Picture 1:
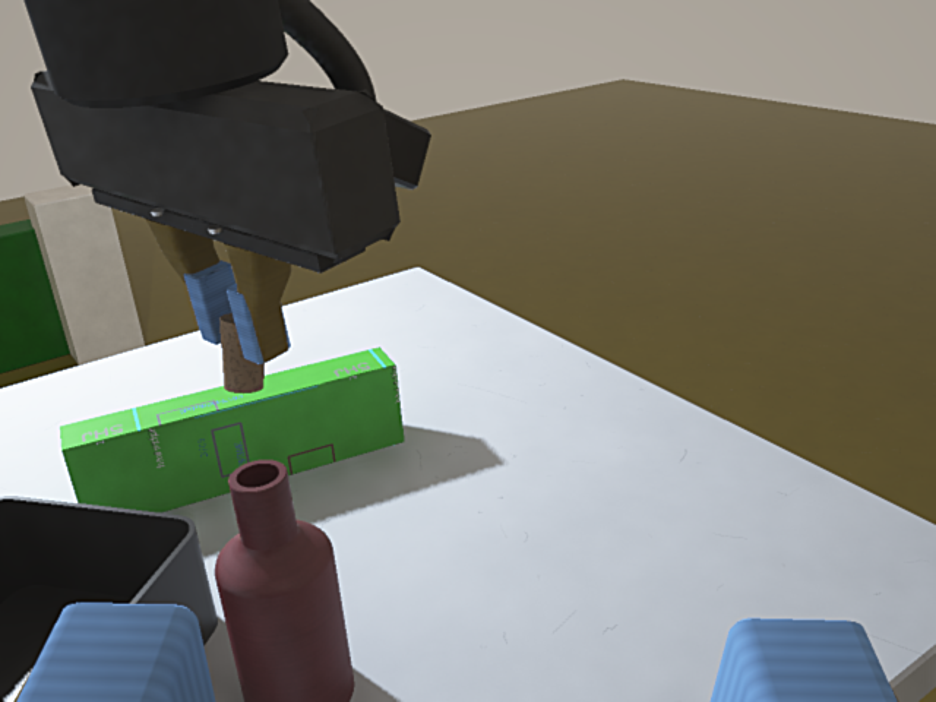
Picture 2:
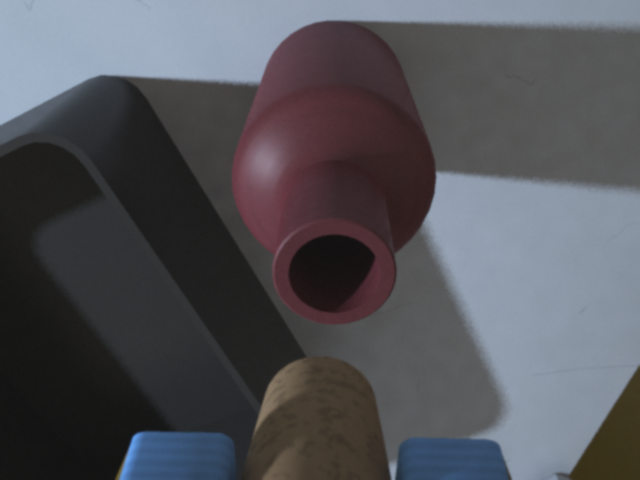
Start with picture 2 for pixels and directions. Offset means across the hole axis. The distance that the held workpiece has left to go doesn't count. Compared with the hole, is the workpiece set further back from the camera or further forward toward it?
Further forward

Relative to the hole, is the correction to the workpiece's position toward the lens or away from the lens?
Away from the lens

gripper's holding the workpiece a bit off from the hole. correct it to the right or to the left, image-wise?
to the right

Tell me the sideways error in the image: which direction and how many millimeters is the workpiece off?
Left, 2.0 mm

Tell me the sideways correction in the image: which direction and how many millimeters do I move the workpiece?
Right, 2.0 mm

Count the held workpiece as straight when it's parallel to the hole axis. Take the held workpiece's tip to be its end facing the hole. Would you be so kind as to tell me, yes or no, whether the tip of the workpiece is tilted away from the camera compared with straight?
Yes

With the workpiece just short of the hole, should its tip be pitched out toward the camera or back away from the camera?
Out toward the camera

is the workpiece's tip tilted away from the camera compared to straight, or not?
yes
